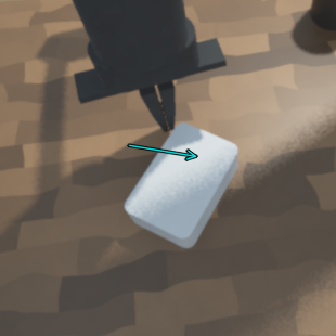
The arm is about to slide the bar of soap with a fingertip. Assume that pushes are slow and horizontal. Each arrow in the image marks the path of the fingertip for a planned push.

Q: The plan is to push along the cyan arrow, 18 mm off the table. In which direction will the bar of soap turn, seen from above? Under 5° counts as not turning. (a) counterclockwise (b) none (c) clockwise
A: c
